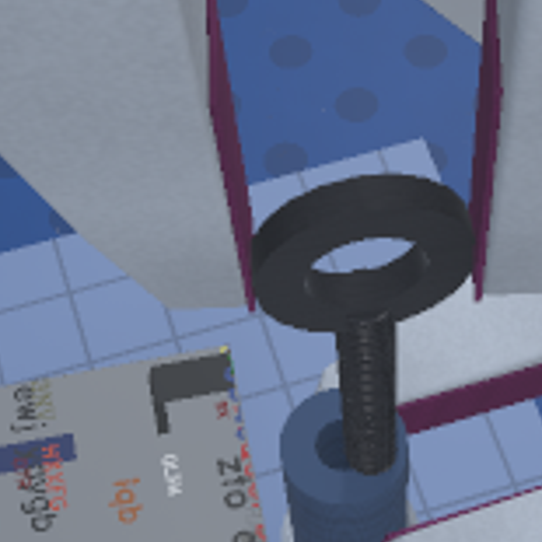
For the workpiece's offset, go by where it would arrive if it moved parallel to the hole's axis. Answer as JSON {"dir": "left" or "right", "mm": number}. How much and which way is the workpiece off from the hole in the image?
{"dir": "right", "mm": 3.0}
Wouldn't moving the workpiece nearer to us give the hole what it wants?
No
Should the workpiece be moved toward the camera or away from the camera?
away from the camera
